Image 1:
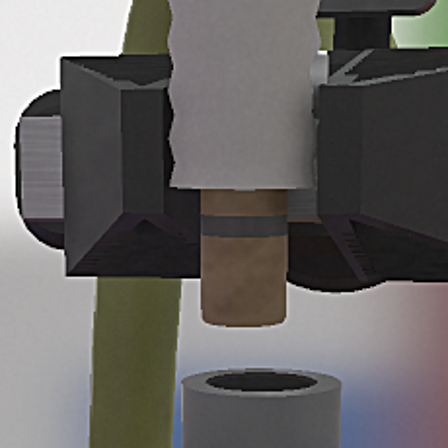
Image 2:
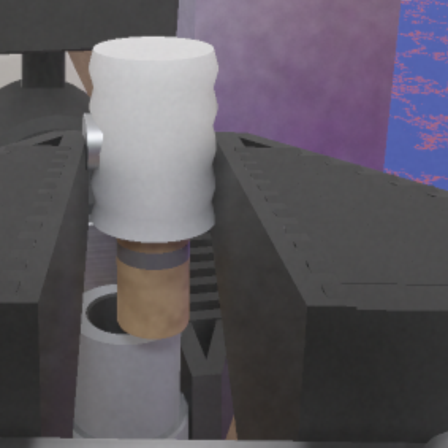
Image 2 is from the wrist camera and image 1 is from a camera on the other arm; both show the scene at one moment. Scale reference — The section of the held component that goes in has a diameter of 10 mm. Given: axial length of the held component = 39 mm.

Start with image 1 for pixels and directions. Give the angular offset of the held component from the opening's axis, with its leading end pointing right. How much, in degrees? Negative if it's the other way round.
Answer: 0
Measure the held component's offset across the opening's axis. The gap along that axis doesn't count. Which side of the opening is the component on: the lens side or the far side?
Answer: the far side
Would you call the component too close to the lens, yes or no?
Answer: No
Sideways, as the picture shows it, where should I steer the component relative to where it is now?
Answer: Further right
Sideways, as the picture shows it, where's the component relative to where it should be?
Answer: Too far left
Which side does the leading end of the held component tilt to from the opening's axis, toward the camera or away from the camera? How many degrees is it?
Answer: Away, 3 degrees
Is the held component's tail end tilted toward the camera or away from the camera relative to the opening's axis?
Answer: Toward
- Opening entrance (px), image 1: (261, 381)
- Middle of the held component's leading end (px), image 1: (243, 320)
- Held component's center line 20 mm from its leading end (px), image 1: (243, 144)
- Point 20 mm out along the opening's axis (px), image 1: (262, 192)
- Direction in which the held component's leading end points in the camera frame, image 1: [0.00, 0.97, 0.24]
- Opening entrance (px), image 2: (125, 312)
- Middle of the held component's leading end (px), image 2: (152, 321)
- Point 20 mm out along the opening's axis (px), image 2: (125, 190)
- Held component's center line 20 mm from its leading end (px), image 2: (153, 184)
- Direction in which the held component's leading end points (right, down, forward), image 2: [0.01, 0.98, 0.21]
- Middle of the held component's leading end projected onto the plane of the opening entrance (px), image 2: (152, 354)
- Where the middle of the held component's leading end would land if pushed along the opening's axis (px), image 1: (243, 364)
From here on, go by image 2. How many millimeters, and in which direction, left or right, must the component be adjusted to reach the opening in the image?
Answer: 4 mm, left
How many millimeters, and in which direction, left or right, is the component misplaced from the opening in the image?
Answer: 4 mm, right
